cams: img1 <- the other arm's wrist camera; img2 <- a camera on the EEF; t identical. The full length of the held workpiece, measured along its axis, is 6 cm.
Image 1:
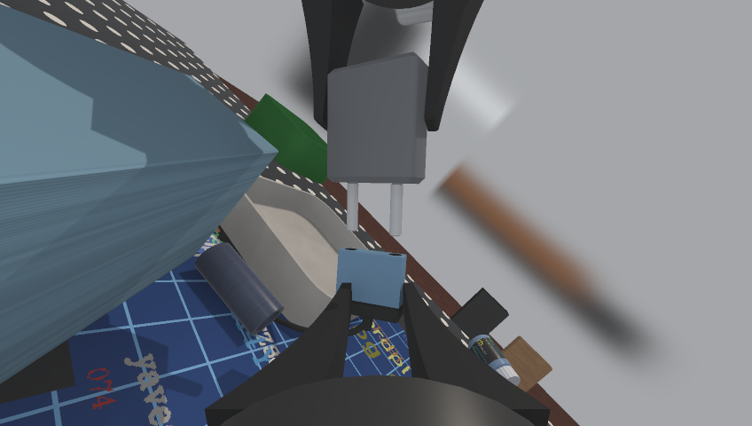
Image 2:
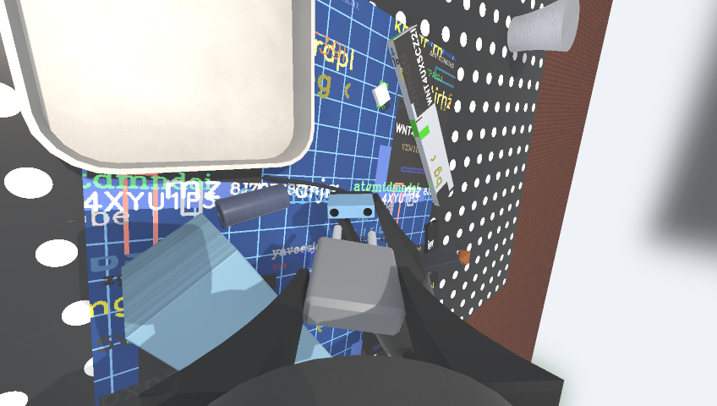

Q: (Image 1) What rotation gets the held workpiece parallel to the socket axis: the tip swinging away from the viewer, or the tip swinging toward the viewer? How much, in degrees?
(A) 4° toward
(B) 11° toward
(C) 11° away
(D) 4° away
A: A
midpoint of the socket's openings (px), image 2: [351, 212]
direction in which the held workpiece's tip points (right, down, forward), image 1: [-0.03, 0.99, 0.10]

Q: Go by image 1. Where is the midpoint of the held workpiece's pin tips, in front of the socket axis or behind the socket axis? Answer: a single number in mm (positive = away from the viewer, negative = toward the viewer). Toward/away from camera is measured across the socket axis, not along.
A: -7.7

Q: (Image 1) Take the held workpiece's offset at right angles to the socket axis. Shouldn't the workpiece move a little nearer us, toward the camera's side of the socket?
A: No

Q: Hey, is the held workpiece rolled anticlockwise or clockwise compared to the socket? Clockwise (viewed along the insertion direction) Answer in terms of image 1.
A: clockwise
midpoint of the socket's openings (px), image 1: [372, 251]
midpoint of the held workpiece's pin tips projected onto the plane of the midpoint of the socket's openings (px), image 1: [371, 255]
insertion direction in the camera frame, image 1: [-0.07, 1.00, 0.04]

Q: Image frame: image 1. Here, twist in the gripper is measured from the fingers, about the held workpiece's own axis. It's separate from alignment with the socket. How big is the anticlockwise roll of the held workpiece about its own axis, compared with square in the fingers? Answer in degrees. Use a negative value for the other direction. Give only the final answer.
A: -12
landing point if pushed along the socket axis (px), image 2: [354, 224]
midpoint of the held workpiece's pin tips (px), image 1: [372, 233]
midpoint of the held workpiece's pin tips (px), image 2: [354, 230]
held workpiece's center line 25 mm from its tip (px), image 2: [354, 259]
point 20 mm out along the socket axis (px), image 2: [351, 228]
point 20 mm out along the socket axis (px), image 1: [375, 202]
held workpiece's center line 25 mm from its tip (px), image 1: [374, 166]

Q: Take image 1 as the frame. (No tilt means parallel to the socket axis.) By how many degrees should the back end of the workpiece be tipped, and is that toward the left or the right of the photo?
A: 3°, toward the right.

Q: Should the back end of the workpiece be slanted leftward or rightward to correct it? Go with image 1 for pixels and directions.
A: It should be slanted rightward.
